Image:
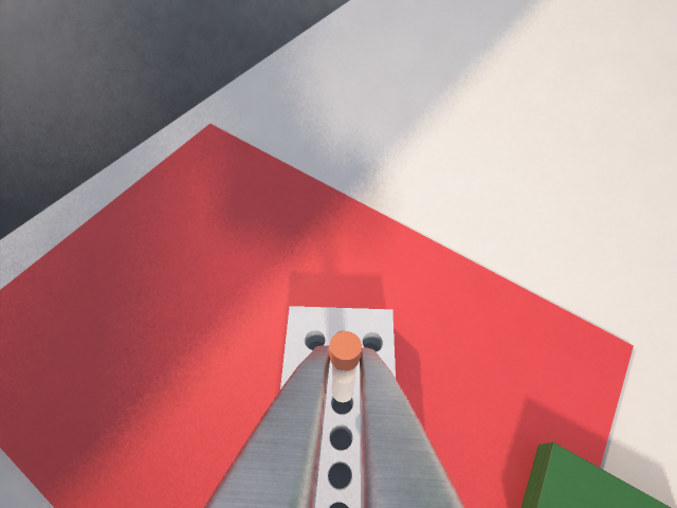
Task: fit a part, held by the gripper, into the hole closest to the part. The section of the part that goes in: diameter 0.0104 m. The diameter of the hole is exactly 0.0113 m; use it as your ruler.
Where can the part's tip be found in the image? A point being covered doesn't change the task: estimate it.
(342, 392)

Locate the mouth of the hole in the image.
(342, 402)

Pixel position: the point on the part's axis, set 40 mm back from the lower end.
(345, 352)

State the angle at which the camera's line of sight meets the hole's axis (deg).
9.1°

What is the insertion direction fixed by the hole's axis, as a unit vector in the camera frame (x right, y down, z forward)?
[0.00, 0.51, 0.86]

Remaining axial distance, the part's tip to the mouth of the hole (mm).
Unclear when looking along the axis: probably 11 to 32 mm. A side view would settle it.

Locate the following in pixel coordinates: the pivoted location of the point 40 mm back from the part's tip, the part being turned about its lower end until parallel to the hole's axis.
(343, 372)

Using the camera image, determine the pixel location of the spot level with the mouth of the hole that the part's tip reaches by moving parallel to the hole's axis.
(342, 397)

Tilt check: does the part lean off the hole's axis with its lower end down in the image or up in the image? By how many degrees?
down, 11.7°

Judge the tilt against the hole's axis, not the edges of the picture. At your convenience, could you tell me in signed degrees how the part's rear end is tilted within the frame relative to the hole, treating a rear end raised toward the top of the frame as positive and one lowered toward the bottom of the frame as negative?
+11.7°

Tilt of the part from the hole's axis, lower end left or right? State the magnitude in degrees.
left, 0.9°

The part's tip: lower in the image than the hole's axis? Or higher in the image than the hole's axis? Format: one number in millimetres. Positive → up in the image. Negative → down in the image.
2

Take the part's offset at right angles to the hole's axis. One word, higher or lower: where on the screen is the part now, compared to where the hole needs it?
higher

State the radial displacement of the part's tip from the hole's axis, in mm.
2 mm
